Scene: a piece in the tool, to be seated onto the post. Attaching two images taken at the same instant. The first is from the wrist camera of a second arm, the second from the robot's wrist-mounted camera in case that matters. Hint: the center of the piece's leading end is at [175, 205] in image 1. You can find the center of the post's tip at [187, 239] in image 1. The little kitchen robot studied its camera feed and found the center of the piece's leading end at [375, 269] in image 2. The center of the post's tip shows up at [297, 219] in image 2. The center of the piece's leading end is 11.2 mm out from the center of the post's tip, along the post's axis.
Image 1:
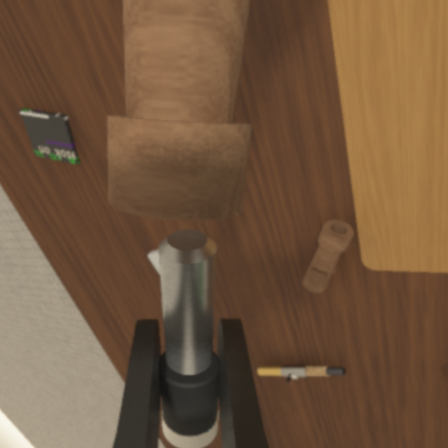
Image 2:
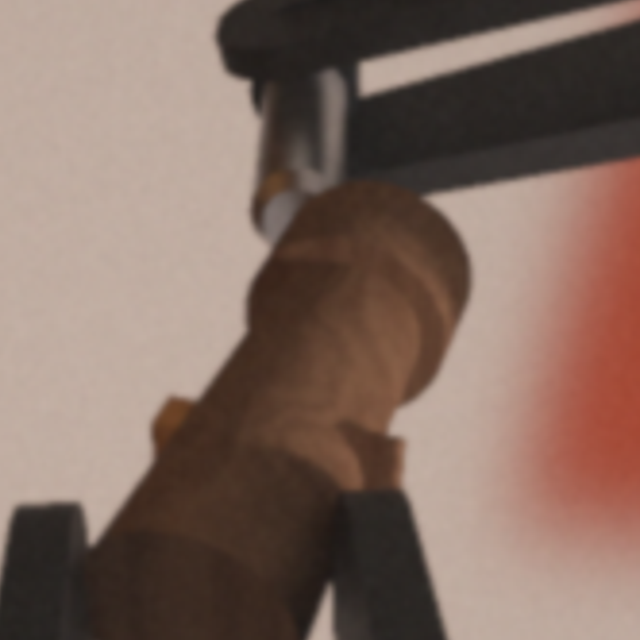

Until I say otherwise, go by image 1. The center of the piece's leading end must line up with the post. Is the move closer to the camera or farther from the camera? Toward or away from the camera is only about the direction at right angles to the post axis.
farther

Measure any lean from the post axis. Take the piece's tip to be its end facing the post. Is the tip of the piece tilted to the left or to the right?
The tip is tilted to the left.

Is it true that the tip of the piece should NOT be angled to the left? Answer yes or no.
yes

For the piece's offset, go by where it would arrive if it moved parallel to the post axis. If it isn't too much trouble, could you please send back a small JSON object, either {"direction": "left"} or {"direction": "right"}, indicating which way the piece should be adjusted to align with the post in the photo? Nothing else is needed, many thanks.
{"direction": "right"}

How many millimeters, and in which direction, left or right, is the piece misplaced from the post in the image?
2 mm, left

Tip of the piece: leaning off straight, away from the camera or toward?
Toward

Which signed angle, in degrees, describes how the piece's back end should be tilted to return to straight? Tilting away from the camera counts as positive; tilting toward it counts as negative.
-15°

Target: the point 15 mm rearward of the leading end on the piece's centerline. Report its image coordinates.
[181, 98]

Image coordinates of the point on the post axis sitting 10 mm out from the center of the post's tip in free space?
[186, 189]

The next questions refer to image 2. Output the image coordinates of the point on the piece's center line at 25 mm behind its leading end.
[303, 404]

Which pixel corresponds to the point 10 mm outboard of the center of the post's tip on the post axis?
[294, 266]

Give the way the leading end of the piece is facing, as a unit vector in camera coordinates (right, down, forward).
[0.37, -0.60, 0.71]

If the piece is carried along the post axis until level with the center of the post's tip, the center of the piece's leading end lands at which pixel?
[374, 216]

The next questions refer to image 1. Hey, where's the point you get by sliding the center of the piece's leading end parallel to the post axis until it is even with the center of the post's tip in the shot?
[177, 265]
